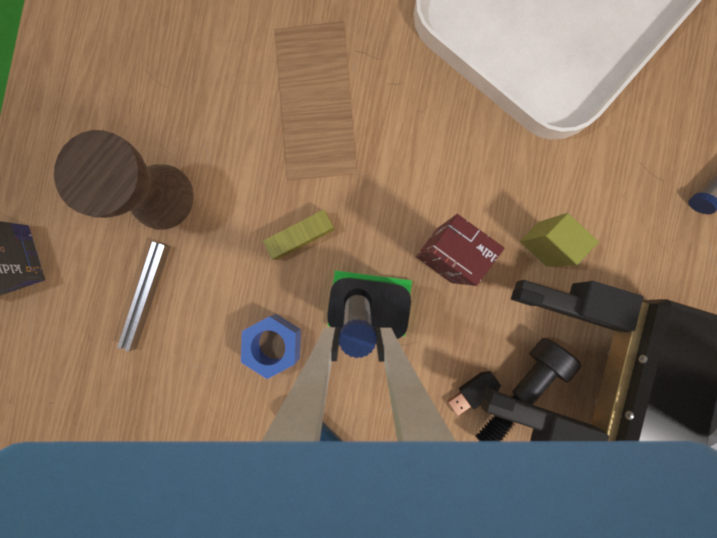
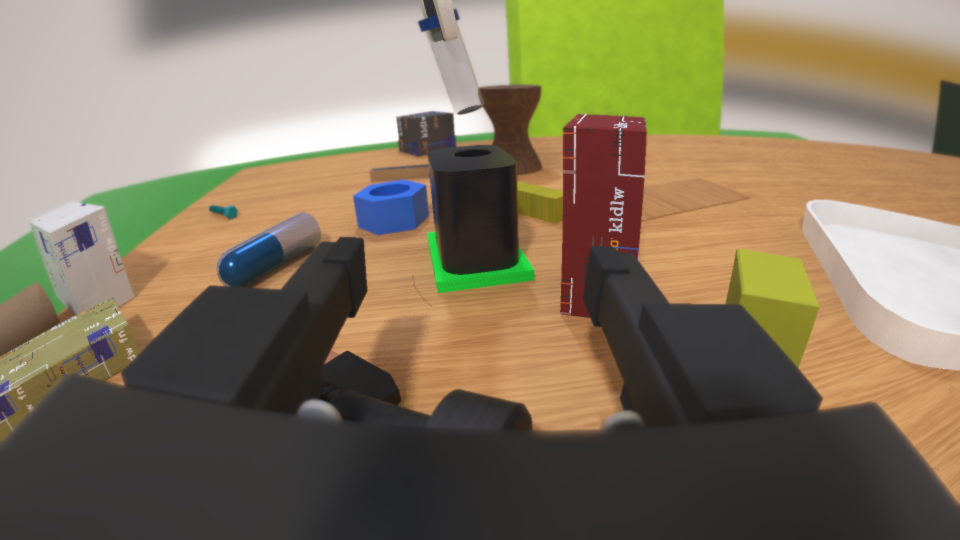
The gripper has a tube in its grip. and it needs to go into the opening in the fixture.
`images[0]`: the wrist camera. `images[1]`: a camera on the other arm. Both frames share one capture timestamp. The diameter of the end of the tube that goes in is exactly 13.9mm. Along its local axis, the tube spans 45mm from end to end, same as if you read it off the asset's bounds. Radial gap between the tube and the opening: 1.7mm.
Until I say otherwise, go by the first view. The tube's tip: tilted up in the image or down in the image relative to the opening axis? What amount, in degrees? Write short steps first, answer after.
Tip at (357, 305)
30 mm back along its center line: (357, 327)
If it were straight, that would be at (354, 311)
The difference has a component of 16.6 px down in the image
At about 2.03 px/mm, that's 16.6 / 2.03 = 8.2 mm
Its rear end leans asin(8.2 / 30) = 16° that way, so its tip points up in the image
Answer: 16 degrees up

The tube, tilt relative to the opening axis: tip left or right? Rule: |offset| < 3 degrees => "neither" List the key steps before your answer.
Tip at (357, 305)
30 mm back along its center line: (357, 327)
If it were straight, that would be at (354, 311)
The difference has a component of 2.5 px right
At about 2.02 px/mm, that's 2.5 / 2.02 = 1.2 mm
Its rear end leans asin(1.2 / 30) = 2° that way, so its tip points left
Answer: neither

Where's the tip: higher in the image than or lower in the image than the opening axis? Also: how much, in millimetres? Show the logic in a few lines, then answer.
Tip at (357, 305), opening at (357, 302)
Gap along the axis ≈ 20.1 mm
Pushed straight in, it lands at (358, 303)
Its miss has a component of 0.5 px down in the image
Scale that way ≈ 1.6 px/mm
Offset = 0.5 / 1.6 = 0.3 mm
Answer: 0.3 mm lower
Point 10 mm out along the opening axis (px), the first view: (356, 304)
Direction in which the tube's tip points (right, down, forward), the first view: [0.00, -0.26, 0.97]
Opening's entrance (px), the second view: (472, 152)
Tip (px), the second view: (469, 109)
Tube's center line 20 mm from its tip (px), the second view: (455, 68)
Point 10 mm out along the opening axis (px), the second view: (471, 131)
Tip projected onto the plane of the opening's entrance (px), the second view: (472, 153)

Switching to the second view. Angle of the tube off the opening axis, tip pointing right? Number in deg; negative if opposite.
15

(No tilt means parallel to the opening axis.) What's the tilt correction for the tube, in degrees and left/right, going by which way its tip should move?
15° left
